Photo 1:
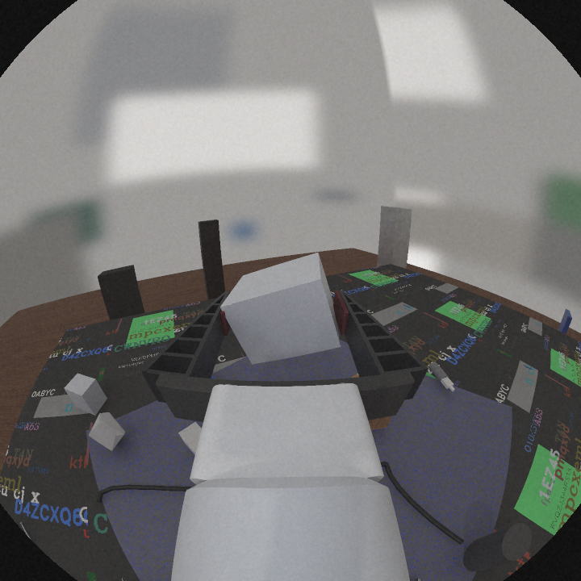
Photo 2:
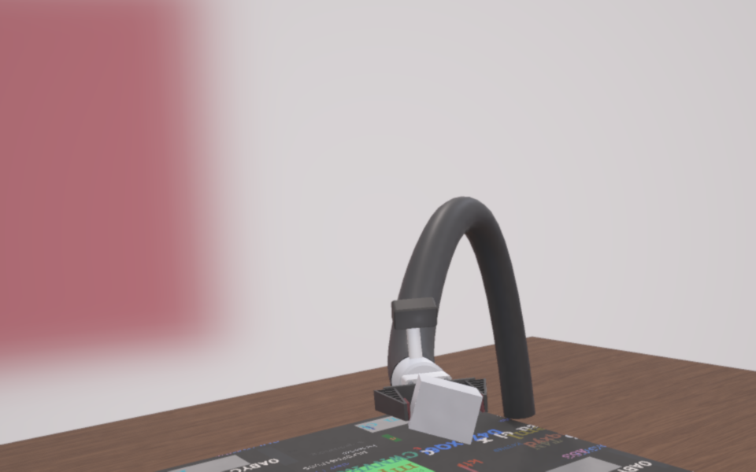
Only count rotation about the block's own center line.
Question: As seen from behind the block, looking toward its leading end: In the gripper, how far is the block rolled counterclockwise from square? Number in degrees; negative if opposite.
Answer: 20
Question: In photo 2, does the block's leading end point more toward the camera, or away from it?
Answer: Toward
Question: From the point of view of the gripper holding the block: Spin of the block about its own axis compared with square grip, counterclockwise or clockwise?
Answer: Counterclockwise
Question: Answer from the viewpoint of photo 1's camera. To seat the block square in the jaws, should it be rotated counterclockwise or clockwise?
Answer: Clockwise
